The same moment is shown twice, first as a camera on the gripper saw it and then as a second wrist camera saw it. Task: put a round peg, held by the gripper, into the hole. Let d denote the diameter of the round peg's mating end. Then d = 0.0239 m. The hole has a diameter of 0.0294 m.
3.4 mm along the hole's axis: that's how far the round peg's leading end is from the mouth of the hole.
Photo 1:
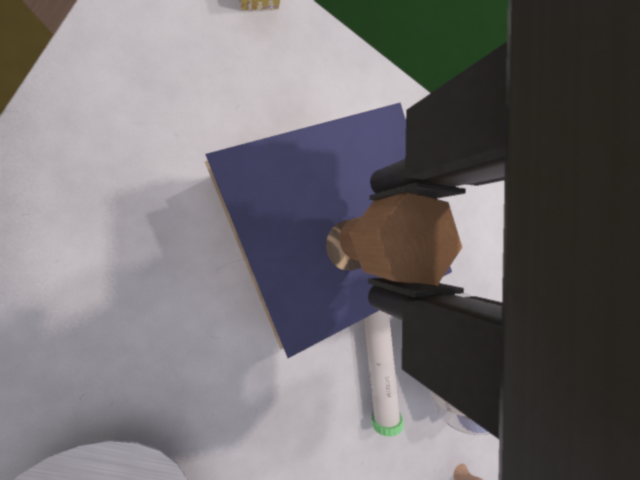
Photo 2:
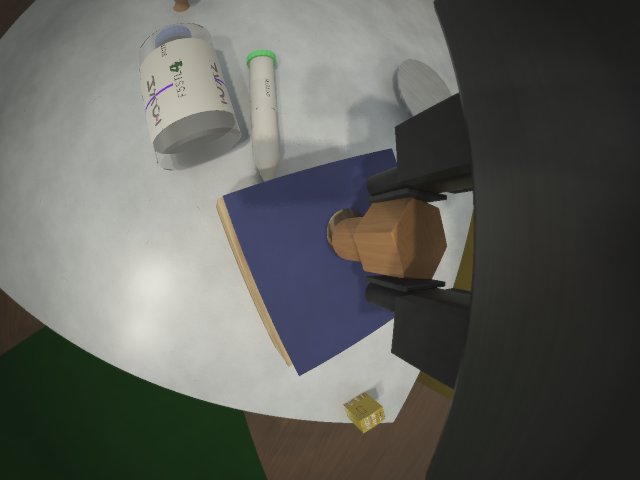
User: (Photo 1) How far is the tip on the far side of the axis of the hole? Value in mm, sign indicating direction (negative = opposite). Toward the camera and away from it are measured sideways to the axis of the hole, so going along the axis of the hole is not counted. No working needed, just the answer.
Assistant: 2.8
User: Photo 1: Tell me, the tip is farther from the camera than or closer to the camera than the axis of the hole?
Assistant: farther
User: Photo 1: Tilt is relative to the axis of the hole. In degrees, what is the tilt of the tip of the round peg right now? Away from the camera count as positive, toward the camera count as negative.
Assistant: +2°
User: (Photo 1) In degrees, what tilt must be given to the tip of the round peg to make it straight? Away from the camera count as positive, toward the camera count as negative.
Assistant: -2°
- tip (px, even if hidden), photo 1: [358, 238]
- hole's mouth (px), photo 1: [350, 245]
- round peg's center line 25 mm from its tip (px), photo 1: [380, 239]
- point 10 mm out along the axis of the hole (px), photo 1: [358, 245]
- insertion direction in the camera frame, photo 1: [-0.30, -0.01, 0.95]
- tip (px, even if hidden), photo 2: [348, 239]
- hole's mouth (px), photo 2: [349, 233]
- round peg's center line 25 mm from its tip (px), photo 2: [375, 239]
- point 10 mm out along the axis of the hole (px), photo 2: [358, 232]
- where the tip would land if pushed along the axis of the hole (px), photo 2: [345, 239]
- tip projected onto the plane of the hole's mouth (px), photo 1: [355, 238]
